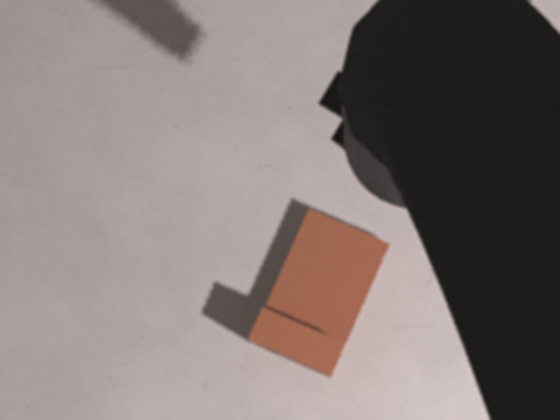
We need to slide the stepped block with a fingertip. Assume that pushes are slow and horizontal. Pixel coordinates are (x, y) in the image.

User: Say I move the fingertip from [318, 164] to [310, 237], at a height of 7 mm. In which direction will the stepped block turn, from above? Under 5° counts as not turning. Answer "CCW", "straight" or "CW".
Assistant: straight
